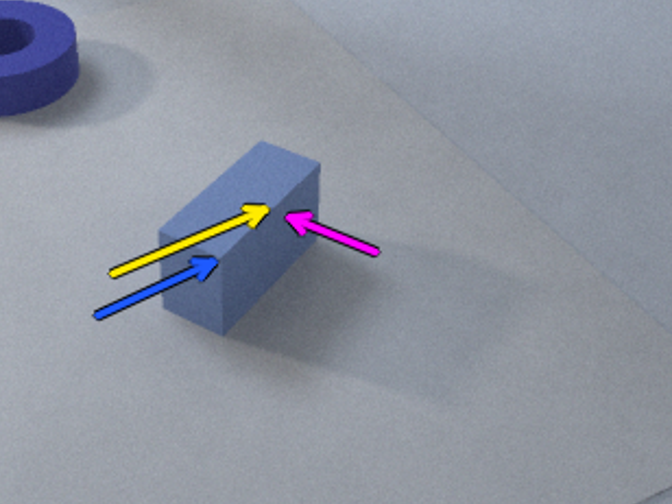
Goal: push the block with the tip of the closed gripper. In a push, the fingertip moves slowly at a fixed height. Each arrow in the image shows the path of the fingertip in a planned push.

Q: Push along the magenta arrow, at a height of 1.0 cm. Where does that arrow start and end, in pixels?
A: From (375, 252) to (289, 217)

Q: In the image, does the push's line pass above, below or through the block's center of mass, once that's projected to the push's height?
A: Above it

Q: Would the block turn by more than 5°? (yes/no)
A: yes
